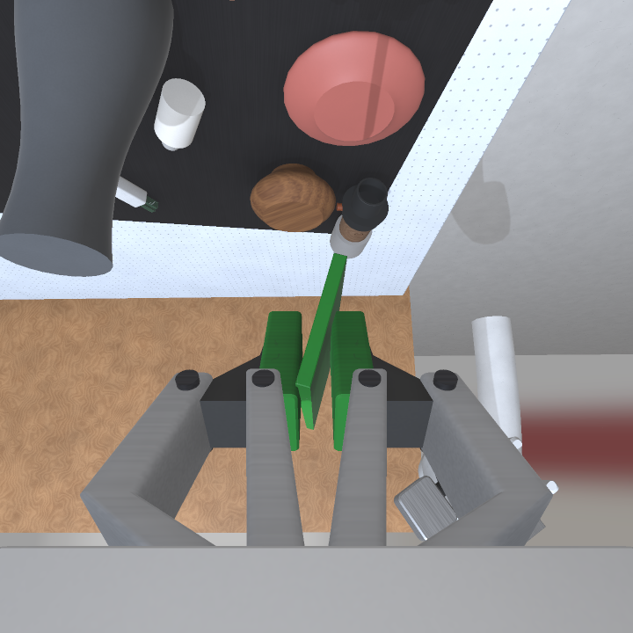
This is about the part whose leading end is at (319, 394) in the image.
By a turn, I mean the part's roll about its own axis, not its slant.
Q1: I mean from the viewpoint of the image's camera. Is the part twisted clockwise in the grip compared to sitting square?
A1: Yes

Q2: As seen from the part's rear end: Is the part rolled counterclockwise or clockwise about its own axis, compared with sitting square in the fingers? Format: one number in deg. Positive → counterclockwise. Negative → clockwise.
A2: -15

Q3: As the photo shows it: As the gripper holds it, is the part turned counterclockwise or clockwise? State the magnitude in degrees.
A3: Clockwise, 15°

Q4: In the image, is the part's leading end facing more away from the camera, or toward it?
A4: Away

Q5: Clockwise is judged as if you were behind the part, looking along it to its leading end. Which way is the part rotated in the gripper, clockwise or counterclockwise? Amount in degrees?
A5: Clockwise, 15°
